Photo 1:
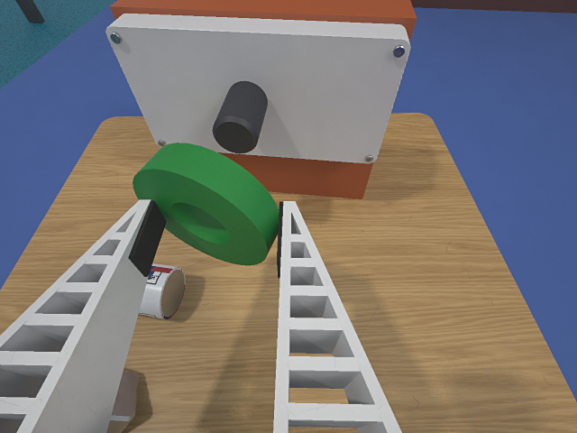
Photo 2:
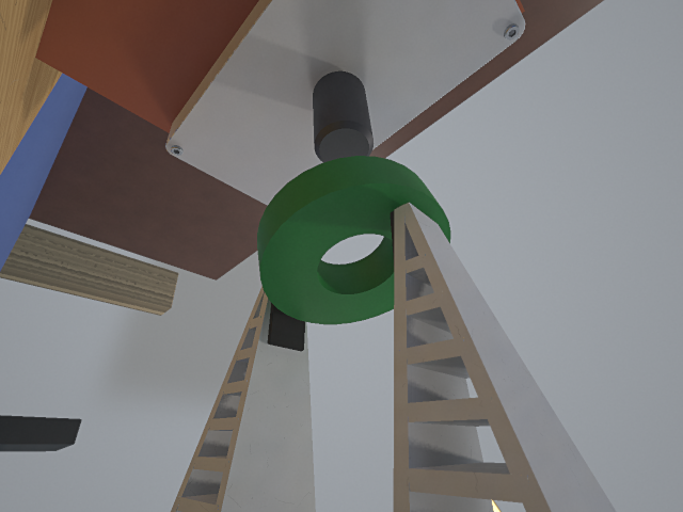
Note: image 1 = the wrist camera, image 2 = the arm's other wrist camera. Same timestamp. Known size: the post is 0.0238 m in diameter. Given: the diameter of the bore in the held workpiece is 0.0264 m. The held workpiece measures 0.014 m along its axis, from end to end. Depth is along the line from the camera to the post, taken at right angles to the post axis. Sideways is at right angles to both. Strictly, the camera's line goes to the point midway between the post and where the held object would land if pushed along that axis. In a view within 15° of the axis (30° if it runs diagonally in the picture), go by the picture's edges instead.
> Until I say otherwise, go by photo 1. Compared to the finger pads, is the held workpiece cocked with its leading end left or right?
Right

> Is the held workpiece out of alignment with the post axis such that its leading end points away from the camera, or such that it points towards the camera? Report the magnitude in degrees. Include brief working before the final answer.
Leading end at (218, 198)
10 mm back along its center line: (205, 216)
If it were straight, that would be at (211, 217)
The difference has a component of 1.8 px away from the camera
At about 1.33 px/mm, that's 1.8 / 1.33 = 1.4 mm
Its tail end leans asin(1.4 / 10) = 8° that way, so its leading end points towards the camera
Answer: Towards, 8 deg

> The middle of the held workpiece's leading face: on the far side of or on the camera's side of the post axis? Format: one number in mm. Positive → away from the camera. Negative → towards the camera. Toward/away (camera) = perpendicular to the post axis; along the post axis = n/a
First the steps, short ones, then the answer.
Photo 1: leading end at (218, 198), post at (234, 138)
Photo 2: leading end at (347, 236), post at (344, 149)
Let g be the gap along the axis, d the offset away from photo 1's camera, and s the offset to the right in photo 1
s ≈ 2.0 mm
In photo 1 it looks 26.4 mm out along the axis: 0.66 g + 0.75 d - 0.01 s = 26.4
In photo 2 it looks 28.0 mm out along the axis: 0.65 g - 0.73 d + 0.21 s = 28.0
Solving: g = 41.2 mm, d = -1.1 mm
Answer: -1.1

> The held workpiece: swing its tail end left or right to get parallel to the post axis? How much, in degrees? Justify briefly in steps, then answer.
Leading end at (218, 198)
10 mm back along its center line: (205, 216)
If it were straight, that would be at (211, 217)
The difference has a component of 5.9 px left
At about 2.5 px/mm, that's 5.9 / 2.5 = 2.4 mm
Its tail end leans asin(2.4 / 10) = 14° that way, so its leading end points right
Answer: Right, 14 deg
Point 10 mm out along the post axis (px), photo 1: (229, 151)
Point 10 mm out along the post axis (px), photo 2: (346, 167)
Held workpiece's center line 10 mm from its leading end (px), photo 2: (355, 257)
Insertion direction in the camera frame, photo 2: [-0.06, -0.84, 0.54]
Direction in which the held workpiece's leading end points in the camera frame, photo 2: [-0.23, -0.69, 0.69]
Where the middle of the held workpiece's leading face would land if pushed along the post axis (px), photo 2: (340, 153)
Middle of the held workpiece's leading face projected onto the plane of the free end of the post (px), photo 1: (238, 138)

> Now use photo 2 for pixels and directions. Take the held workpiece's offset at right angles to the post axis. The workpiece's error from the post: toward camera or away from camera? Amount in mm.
Away from camera, 1.6 mm.

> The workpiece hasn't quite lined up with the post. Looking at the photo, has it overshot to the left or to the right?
It has overshot to the left.

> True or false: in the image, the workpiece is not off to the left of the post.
False
